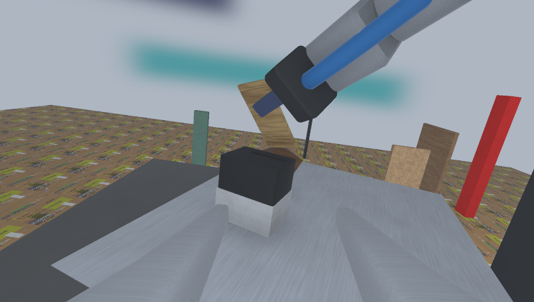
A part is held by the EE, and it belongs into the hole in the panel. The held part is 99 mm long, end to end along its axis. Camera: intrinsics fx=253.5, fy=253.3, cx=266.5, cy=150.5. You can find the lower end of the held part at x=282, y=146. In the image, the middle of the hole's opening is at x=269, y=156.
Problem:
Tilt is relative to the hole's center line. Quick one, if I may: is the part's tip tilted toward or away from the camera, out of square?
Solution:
Away

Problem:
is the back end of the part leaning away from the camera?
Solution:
no

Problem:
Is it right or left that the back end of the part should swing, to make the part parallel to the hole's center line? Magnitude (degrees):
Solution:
29° right

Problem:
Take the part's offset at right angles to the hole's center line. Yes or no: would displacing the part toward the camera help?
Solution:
Yes

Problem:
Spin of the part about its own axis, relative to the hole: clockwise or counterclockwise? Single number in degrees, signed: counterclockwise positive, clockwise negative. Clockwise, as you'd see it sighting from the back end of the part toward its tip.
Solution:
-13

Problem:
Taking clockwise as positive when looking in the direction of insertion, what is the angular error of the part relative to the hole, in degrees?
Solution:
13°

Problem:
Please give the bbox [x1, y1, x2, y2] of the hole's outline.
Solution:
[251, 151, 287, 162]

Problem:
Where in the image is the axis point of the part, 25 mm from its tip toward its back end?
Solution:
x=275, y=132

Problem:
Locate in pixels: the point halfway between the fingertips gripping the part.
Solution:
x=261, y=108

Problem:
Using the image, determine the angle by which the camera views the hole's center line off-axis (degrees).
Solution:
73

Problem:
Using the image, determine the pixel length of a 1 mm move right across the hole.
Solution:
0.8

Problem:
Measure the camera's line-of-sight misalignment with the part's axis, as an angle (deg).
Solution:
61

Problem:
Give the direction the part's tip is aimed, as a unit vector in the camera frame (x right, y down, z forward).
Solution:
[0.40, 0.78, 0.48]

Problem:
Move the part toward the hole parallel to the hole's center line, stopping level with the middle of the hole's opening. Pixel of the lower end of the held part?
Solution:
x=281, y=153
